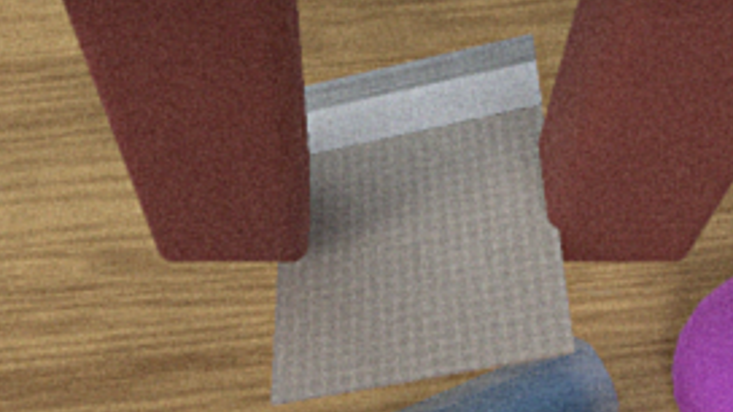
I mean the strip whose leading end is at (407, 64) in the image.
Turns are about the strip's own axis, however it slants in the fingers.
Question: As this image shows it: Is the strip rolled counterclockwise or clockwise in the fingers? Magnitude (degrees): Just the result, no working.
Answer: counterclockwise, 17.2 degrees
